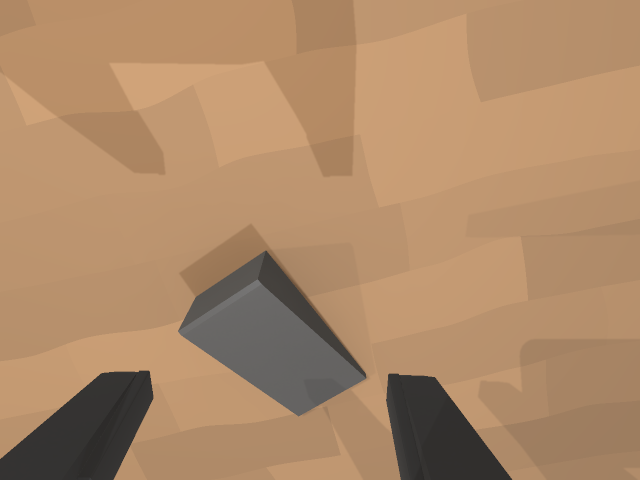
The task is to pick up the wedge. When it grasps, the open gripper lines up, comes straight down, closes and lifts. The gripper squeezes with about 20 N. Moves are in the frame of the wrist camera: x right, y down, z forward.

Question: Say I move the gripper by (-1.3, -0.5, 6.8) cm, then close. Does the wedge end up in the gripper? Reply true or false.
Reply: true
